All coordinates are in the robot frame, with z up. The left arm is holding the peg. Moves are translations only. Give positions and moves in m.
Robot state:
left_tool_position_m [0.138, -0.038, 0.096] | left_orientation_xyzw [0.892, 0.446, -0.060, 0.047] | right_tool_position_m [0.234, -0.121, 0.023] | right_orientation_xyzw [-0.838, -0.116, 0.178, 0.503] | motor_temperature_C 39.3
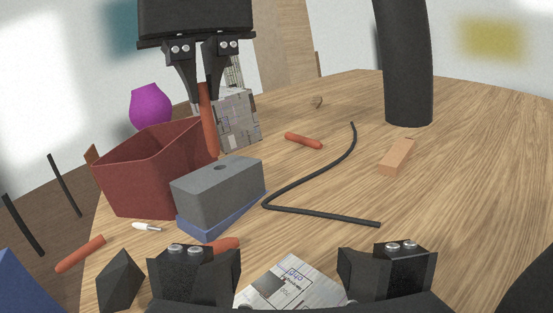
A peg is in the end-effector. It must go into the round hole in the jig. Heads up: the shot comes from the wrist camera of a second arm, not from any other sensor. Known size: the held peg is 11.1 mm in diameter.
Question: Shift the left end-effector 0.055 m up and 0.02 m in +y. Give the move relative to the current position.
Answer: [0.000, 0.020, 0.055]
